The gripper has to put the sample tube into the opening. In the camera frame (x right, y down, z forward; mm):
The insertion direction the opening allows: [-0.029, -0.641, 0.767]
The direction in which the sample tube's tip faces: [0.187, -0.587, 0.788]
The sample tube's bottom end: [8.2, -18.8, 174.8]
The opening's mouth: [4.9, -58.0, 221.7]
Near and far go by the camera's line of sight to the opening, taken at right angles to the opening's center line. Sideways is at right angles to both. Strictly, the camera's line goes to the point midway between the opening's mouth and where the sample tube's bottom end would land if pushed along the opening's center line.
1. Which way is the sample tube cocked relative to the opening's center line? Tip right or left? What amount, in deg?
Right, 12°

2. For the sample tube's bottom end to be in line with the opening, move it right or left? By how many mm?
Left, 1 mm

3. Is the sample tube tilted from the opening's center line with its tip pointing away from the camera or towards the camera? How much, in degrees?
Away, 5°
